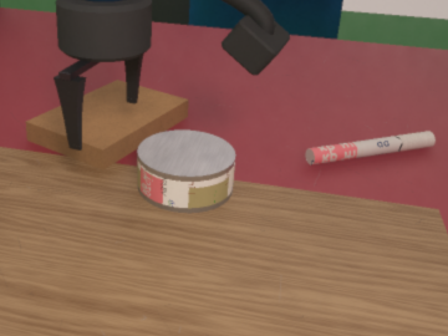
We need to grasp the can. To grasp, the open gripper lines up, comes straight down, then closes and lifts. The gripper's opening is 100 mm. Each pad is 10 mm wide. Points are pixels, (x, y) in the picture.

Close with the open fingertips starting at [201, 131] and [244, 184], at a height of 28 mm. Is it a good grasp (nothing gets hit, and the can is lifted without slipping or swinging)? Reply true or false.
false
